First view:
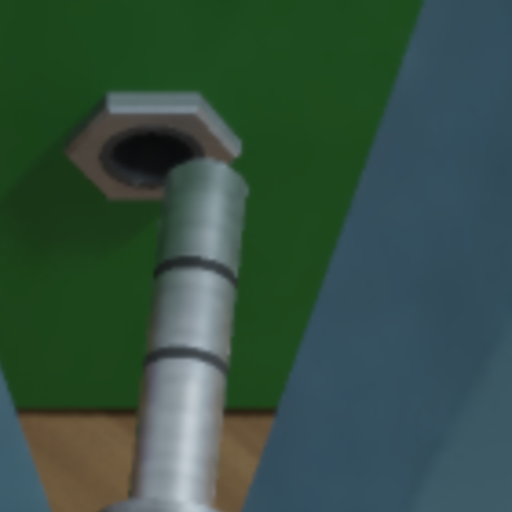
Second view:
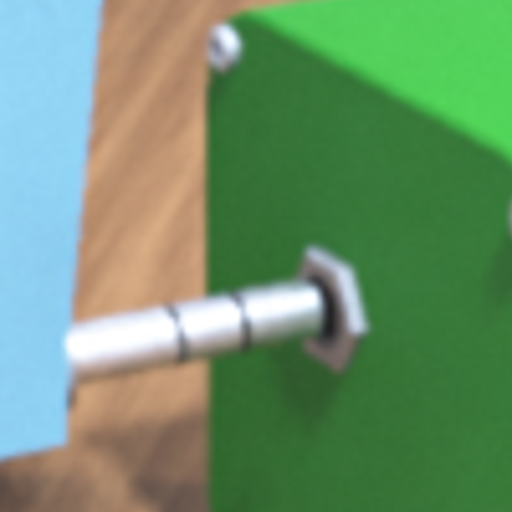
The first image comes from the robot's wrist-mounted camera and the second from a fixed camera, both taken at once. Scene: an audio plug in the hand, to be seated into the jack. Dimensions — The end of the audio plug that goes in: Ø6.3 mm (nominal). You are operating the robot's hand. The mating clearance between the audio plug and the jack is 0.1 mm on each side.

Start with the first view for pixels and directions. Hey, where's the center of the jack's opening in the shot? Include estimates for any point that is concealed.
(152, 157)

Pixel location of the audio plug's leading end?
(206, 175)

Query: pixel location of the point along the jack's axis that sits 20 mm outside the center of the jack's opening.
(152, 383)

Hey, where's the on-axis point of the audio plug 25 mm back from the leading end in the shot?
(174, 470)

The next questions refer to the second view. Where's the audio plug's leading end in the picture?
(314, 307)

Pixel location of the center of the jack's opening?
(321, 311)

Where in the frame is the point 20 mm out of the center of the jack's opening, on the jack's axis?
(161, 345)

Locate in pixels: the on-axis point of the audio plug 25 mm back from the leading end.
(101, 349)

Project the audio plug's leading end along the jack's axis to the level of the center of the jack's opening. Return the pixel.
(341, 301)

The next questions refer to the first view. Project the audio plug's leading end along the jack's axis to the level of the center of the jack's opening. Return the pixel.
(206, 137)

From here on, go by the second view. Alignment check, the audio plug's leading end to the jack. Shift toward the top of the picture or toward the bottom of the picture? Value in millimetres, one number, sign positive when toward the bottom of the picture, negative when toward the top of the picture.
+0.6

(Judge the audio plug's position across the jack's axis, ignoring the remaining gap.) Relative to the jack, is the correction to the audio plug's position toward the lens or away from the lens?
Away from the lens

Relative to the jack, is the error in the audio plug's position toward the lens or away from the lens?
Toward the lens

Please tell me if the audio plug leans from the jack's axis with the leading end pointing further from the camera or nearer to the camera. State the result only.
Nearer

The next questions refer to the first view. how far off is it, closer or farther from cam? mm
closer, 2.5 mm

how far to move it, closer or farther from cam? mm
farther, 2.5 mm
